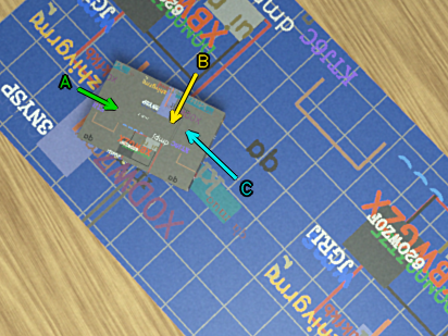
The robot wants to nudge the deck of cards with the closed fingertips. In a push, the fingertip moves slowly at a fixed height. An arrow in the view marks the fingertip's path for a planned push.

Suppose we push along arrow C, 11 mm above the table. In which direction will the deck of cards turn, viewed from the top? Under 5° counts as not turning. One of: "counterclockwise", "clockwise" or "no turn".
counterclockwise
